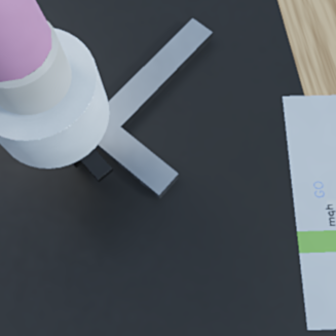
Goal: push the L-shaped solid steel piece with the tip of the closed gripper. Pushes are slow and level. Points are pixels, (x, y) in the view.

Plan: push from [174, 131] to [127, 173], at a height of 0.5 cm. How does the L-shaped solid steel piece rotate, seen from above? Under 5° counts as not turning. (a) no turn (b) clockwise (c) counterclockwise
b
